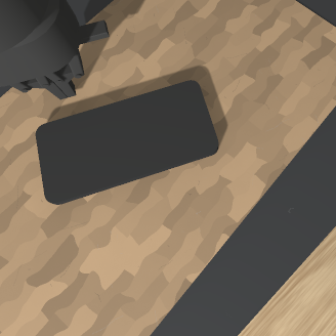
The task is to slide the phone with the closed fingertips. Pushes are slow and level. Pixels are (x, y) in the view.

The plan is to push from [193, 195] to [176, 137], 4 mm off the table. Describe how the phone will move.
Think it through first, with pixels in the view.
In the view, it goes mostly up.
The center of mass is at [127, 139].
The push's line passes right of the center of mass.
Pushing up, right of the center of mass, turns it counterclockwise.
Answer: It slides, and turns counterclockwise by about 15° (seen from above).
